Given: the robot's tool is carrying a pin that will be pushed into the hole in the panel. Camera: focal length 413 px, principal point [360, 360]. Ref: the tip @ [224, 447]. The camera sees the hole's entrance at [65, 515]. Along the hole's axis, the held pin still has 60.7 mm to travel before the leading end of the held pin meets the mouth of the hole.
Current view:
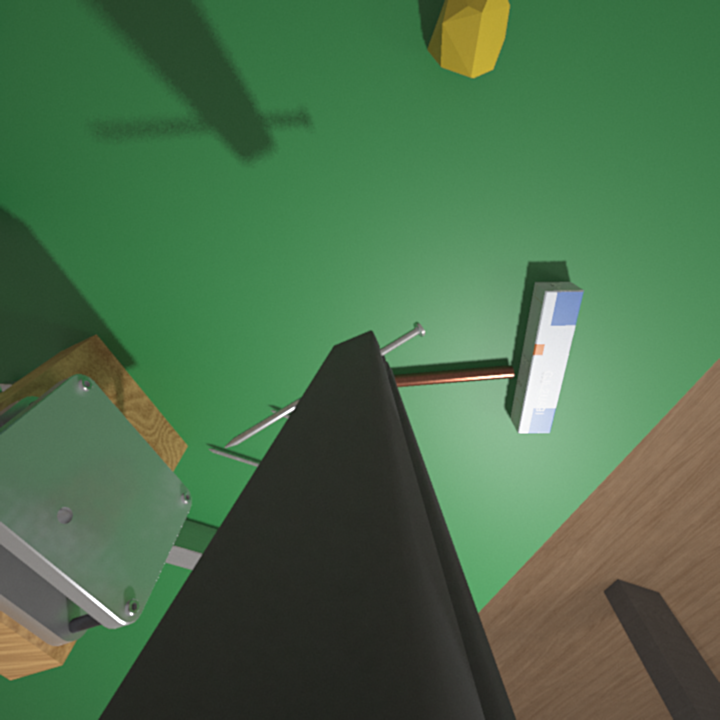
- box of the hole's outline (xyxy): [57, 507, 72, 523]
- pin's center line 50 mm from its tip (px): [362, 363]
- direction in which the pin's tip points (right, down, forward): [-0.85, 0.51, -0.15]
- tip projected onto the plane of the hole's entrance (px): [71, 506]
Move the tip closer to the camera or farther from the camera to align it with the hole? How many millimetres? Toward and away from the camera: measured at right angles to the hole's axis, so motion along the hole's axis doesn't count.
closer, 3 mm
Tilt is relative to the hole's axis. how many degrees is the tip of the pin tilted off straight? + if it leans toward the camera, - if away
+19°
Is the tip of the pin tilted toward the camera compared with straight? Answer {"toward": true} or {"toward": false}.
{"toward": true}
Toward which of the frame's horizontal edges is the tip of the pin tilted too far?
Toward the bottom edge
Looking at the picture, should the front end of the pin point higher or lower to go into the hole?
higher
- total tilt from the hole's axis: 22°
